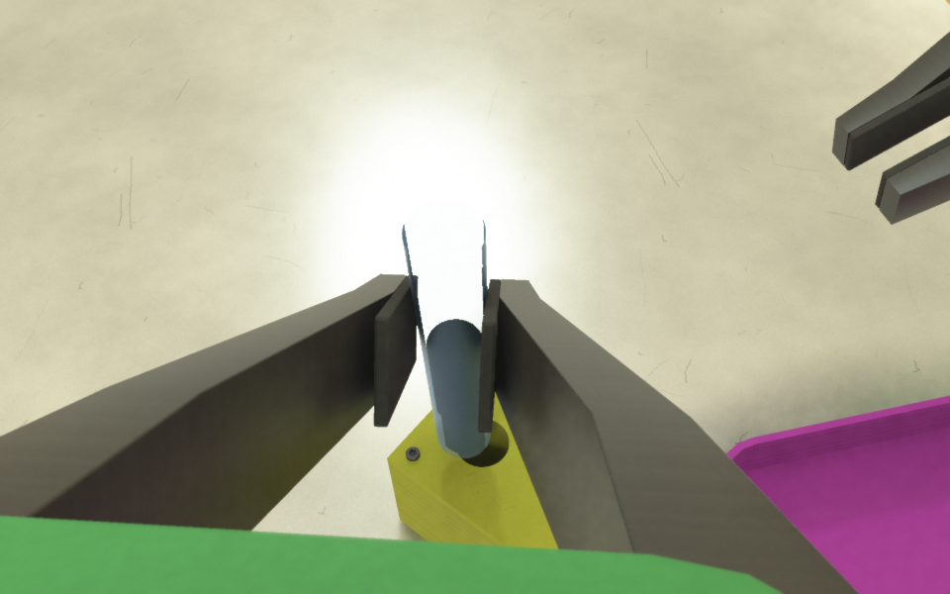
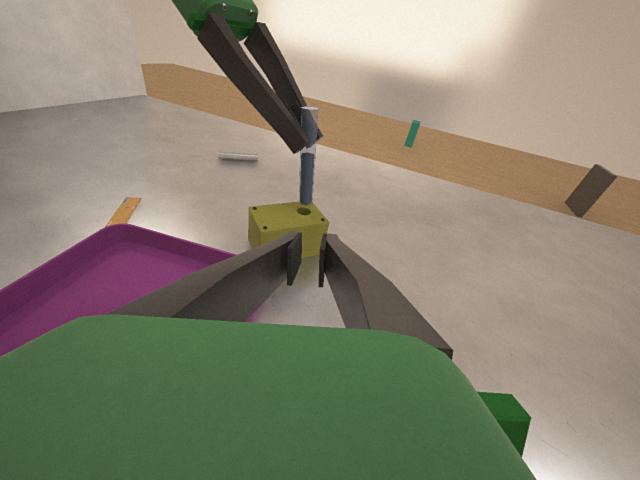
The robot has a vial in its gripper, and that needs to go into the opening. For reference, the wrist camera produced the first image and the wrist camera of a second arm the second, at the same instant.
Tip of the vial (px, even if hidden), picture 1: (464, 433)
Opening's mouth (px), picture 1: (482, 442)
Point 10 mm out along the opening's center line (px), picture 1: (482, 425)
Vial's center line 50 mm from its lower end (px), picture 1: (455, 352)
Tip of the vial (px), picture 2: (305, 203)
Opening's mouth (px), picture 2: (303, 211)
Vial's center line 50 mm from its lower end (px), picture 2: (307, 158)
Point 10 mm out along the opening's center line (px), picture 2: (304, 203)
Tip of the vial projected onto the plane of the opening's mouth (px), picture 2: (304, 209)
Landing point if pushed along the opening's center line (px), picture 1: (464, 446)
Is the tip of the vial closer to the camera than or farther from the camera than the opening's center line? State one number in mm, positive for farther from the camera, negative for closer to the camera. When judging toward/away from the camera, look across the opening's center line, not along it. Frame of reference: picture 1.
-1.3
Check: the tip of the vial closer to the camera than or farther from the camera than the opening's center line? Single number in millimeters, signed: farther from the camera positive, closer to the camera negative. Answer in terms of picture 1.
-1.3
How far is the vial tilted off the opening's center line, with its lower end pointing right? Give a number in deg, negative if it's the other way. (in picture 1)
1
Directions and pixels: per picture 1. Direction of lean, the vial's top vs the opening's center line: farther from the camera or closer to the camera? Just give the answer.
Closer
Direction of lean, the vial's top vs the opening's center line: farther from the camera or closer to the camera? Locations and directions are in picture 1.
Closer
